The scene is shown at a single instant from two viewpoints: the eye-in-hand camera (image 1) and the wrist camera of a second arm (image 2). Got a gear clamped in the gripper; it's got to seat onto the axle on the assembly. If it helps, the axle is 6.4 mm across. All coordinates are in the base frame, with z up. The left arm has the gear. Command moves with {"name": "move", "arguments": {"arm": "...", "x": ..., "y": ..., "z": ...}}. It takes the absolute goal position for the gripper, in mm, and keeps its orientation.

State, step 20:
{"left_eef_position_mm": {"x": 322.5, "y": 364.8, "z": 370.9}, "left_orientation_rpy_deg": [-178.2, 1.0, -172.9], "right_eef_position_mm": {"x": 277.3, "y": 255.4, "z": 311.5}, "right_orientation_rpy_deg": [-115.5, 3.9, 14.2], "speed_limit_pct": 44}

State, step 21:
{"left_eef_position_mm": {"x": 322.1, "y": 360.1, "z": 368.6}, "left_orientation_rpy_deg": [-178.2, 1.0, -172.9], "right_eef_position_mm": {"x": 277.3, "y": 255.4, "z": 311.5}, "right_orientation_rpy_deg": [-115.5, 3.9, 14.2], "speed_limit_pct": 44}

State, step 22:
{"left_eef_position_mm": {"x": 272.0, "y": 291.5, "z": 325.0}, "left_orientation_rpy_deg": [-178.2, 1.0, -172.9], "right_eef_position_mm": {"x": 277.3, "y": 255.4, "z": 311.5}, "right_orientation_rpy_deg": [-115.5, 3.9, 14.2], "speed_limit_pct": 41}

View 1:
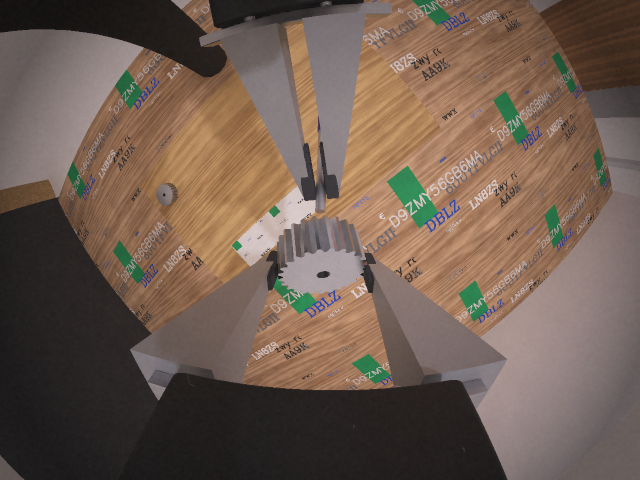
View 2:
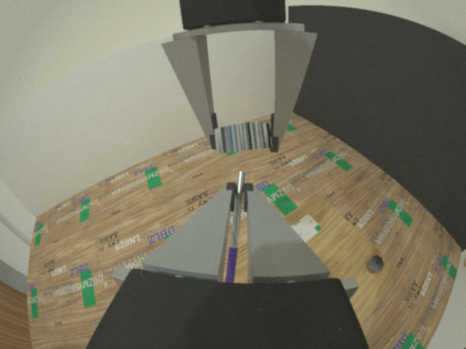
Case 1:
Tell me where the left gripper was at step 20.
{"x": 322.5, "y": 364.8, "z": 370.9}
